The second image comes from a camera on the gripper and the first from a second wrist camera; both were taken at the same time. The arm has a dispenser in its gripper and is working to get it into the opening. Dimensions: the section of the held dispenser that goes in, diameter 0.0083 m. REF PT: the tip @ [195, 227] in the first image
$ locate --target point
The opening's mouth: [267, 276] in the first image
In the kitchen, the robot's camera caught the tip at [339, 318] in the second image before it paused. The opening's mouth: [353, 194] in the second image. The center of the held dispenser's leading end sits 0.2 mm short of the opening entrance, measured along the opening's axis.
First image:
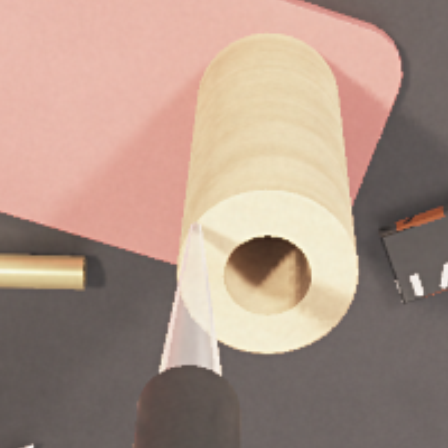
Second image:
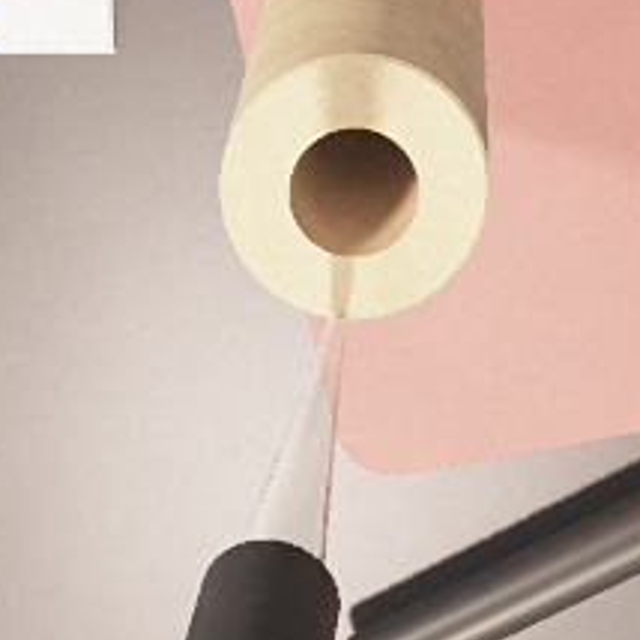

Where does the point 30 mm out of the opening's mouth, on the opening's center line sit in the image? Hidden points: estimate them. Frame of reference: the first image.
[267, 381]

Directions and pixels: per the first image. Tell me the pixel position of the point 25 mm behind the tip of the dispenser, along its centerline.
[193, 301]

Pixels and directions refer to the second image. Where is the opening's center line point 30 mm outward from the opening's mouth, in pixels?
[339, 325]

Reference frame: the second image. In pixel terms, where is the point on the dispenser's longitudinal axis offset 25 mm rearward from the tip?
[311, 433]

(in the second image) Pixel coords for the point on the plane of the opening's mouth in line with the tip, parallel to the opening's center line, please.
[339, 317]

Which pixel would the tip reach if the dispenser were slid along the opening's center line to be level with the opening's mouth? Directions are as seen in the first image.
[195, 227]

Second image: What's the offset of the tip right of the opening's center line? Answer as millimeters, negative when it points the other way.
-0.1

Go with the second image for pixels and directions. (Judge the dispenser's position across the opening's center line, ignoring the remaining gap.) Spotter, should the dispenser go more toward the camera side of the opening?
Yes

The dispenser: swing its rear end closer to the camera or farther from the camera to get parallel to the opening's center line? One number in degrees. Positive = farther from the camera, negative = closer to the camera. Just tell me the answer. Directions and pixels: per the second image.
-0.3

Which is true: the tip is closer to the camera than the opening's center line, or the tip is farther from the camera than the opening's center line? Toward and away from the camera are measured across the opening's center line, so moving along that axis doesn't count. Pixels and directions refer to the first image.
closer

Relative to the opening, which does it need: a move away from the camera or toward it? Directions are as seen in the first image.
away
